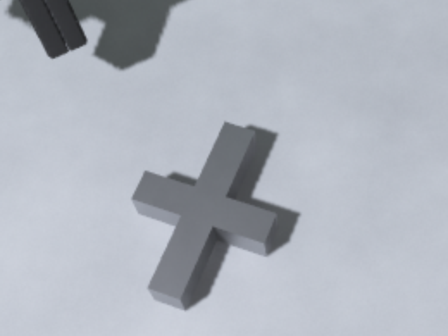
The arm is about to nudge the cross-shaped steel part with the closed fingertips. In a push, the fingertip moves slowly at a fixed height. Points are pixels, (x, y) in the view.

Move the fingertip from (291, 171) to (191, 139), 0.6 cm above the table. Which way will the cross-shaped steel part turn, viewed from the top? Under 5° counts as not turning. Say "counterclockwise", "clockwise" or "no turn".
counterclockwise
